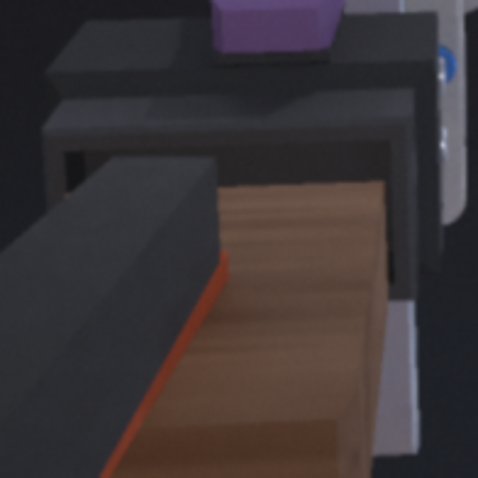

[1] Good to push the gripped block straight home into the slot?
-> Yes. It's lined up and straight, so push it straight in.
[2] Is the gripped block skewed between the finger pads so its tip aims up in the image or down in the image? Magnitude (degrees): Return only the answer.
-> 0°
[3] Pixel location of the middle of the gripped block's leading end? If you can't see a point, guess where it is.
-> (231, 246)
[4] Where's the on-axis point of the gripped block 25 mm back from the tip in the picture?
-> (165, 439)
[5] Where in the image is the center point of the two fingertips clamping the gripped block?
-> (184, 350)
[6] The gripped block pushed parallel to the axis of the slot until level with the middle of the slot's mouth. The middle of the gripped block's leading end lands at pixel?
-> (242, 212)
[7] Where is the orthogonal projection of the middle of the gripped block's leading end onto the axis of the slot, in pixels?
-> (220, 252)
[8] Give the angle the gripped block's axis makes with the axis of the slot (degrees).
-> 0°
